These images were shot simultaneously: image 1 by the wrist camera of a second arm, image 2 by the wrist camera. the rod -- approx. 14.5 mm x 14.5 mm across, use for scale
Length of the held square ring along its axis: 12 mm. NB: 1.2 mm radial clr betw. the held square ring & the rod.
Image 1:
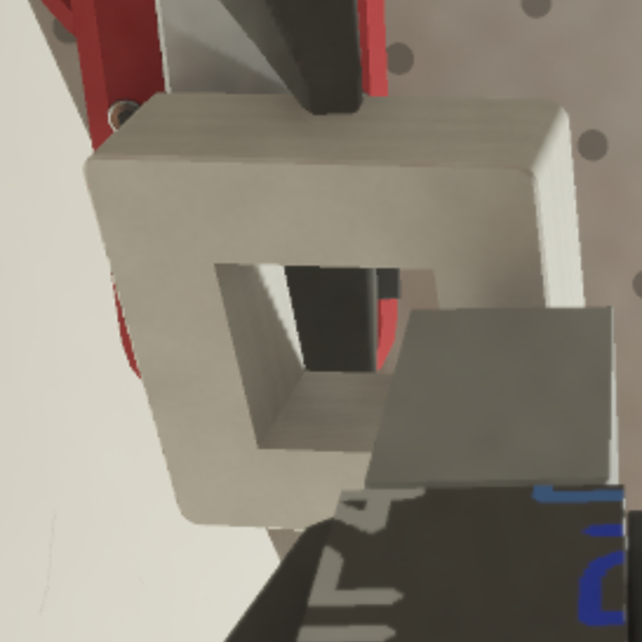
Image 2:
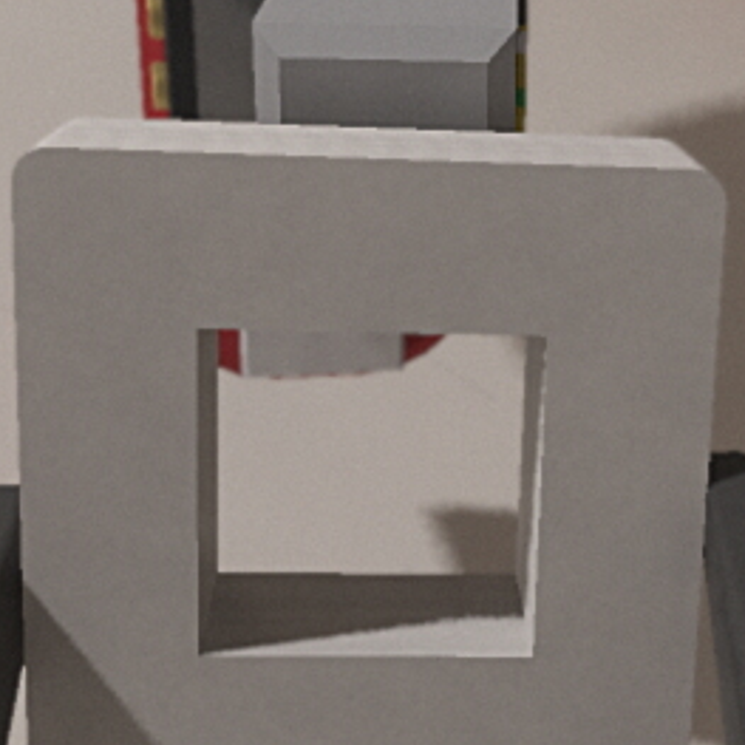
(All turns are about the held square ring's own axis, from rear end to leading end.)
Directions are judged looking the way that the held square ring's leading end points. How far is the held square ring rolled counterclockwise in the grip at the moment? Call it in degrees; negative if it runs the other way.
-5

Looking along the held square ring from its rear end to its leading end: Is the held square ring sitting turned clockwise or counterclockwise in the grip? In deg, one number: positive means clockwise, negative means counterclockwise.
5

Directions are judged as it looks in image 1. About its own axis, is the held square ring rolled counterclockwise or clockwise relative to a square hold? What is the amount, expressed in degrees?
Counterclockwise, 5 degrees

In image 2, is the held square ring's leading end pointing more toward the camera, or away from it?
Away
